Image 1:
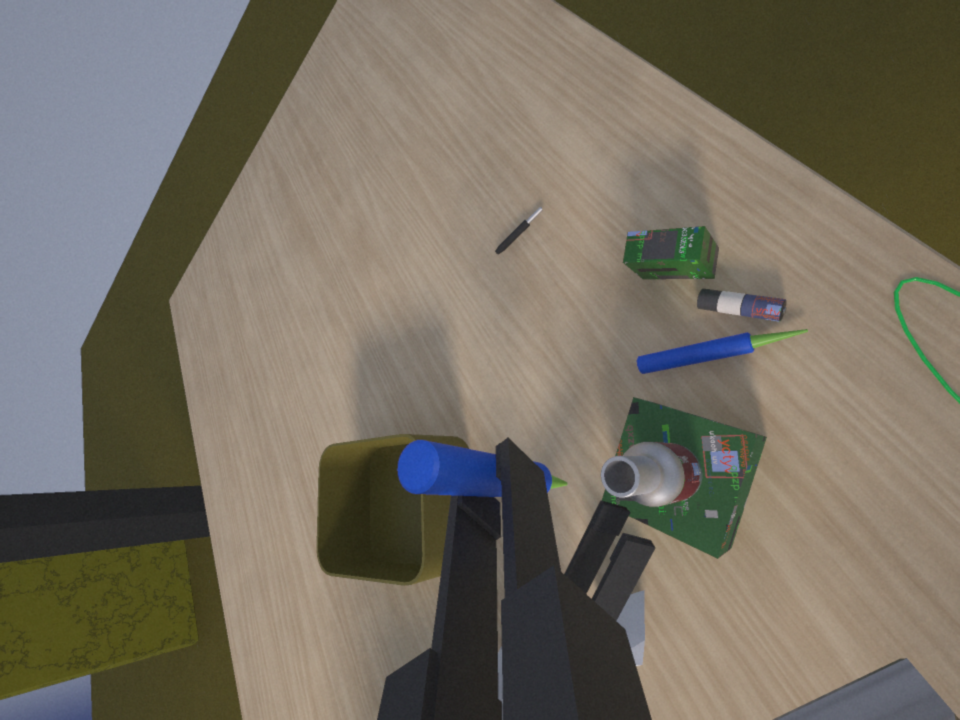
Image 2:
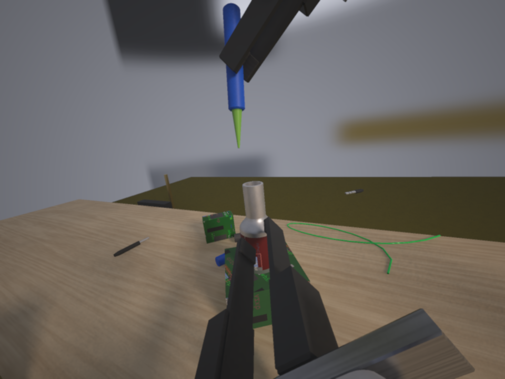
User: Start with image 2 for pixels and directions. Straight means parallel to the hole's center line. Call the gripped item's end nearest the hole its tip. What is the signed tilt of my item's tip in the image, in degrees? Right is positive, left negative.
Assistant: -3°
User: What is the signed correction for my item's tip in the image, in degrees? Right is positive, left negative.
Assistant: 3°
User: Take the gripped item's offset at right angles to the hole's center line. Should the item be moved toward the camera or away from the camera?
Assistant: away from the camera
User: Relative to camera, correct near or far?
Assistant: Far
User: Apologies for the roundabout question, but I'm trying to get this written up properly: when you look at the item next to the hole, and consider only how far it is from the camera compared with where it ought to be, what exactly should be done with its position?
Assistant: Move it farther from the camera
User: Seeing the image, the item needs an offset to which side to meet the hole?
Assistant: The right
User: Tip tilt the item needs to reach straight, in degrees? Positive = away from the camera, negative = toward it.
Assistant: +8°
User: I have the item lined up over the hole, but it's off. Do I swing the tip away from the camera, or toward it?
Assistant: Away from the camera.
